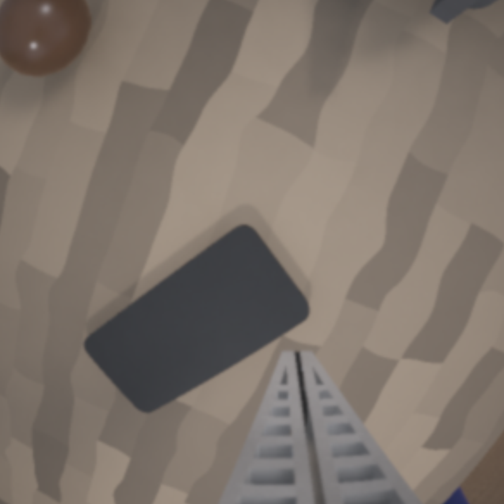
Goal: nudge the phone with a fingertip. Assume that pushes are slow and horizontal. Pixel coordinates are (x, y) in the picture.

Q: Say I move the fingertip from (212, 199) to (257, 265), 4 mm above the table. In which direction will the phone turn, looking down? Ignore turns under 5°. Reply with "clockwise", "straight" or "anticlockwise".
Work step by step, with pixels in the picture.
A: In the picture, it goes mostly down.
The center of mass is at (188, 330).
The push's line passes right of the center of mass.
Pushing down, right of the center of mass, turns it clockwise.
Answer: clockwise
